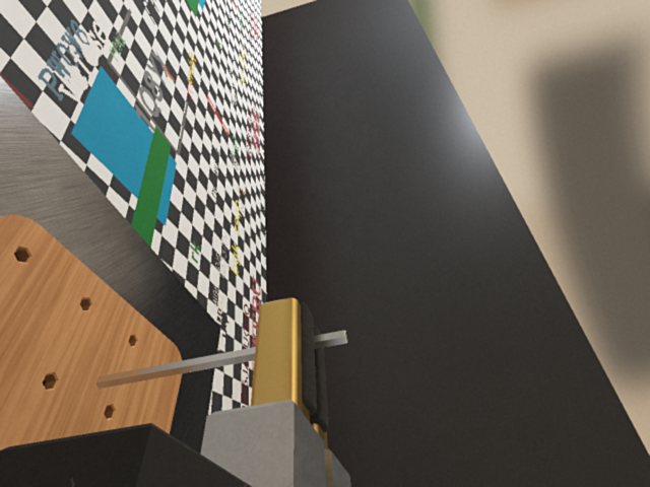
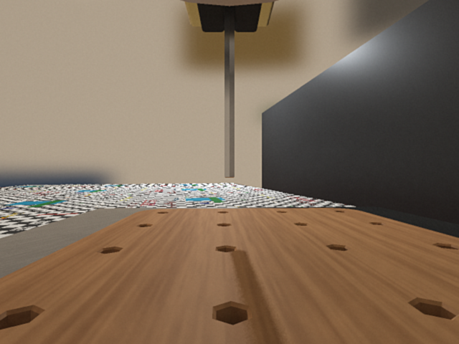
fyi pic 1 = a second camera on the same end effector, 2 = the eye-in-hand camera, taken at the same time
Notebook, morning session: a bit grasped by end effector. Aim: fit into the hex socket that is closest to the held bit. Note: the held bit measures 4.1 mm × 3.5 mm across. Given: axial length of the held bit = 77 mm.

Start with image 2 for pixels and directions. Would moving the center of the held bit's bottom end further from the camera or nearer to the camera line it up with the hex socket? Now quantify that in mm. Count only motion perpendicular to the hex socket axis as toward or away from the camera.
2.4 mm further

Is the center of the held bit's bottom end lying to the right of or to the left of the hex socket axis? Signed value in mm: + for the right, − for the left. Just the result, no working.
+1.9

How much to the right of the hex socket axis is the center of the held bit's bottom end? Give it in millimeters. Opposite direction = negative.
+1.9

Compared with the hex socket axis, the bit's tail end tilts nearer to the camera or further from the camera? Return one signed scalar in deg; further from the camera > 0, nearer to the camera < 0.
0

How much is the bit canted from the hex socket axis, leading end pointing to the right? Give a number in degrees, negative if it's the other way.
0

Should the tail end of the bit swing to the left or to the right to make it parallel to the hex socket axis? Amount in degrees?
0°

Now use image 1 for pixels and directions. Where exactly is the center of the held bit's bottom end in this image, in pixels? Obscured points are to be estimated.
[100, 382]

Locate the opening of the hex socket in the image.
[50, 381]

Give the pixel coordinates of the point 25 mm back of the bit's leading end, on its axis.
[175, 368]

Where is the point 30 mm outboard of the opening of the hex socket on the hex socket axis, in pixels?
[137, 364]

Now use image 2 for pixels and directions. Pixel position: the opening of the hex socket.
[224, 224]

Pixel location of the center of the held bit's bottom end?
[229, 177]

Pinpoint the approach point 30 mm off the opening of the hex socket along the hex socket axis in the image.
[224, 141]

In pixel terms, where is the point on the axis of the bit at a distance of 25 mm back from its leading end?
[229, 105]

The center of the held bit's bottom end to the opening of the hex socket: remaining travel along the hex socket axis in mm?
17.0 mm

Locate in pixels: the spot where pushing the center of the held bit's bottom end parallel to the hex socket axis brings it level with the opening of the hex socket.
[229, 226]

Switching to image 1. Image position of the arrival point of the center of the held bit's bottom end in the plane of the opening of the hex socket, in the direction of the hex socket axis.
[51, 391]

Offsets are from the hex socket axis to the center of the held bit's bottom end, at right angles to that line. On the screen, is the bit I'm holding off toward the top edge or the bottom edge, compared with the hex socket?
bottom

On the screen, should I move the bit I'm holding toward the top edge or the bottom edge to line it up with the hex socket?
top
